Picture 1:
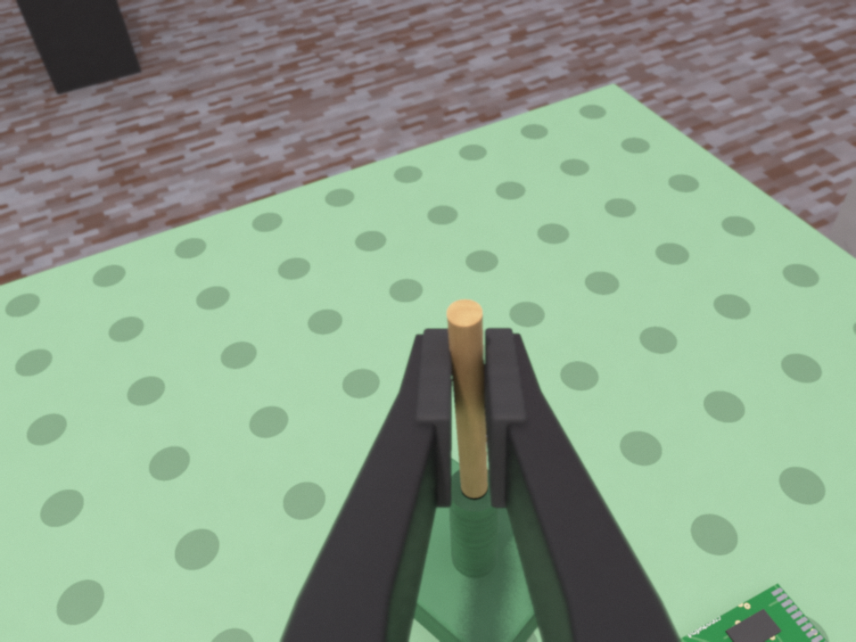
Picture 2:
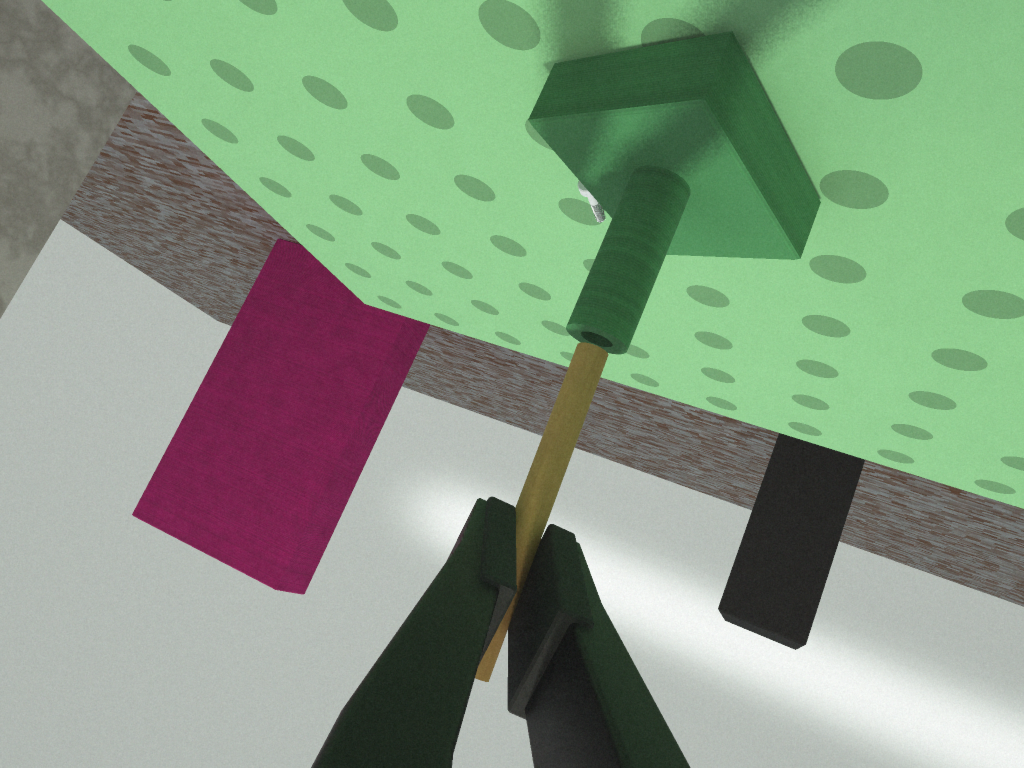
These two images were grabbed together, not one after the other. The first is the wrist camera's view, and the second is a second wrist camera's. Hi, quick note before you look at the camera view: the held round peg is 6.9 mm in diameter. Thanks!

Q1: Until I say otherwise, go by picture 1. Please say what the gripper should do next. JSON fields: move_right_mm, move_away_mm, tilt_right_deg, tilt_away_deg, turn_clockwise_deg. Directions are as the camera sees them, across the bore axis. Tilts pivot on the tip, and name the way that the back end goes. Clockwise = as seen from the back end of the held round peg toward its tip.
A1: {"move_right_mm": 0.0, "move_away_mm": 1.0, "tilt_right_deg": 1, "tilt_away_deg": 3, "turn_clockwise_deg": 0}
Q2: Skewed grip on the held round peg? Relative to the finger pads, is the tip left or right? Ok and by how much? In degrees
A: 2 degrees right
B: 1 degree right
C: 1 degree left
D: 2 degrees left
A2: A
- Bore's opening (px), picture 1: (474, 488)
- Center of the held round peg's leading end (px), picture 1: (474, 485)
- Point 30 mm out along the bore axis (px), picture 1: (473, 420)
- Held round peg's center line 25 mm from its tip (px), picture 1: (471, 433)
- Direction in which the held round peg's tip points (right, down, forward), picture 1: [0.07, 0.65, 0.76]
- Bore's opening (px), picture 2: (596, 339)
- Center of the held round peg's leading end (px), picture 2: (592, 350)
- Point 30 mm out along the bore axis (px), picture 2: (542, 470)
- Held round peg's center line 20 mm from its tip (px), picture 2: (560, 437)
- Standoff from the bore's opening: 2.8 mm
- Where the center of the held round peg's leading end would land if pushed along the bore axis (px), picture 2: (597, 338)
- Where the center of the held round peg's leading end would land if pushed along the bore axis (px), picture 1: (474, 491)
